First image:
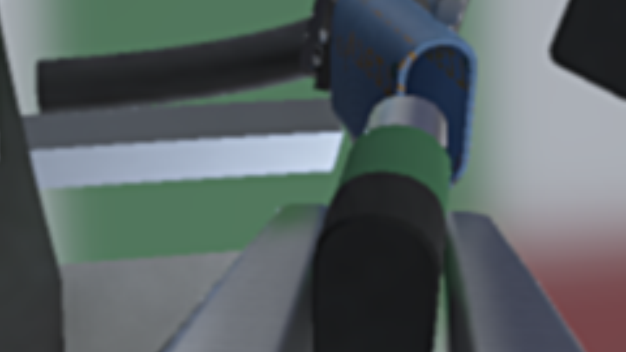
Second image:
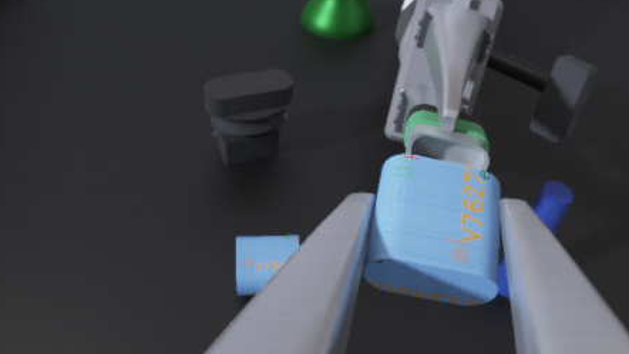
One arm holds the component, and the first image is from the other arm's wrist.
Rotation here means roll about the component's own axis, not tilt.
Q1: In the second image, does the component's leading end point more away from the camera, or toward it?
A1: away
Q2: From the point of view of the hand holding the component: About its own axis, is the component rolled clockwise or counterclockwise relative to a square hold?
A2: clockwise
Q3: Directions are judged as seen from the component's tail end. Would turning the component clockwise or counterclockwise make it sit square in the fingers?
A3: counterclockwise
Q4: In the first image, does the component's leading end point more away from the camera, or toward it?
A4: toward
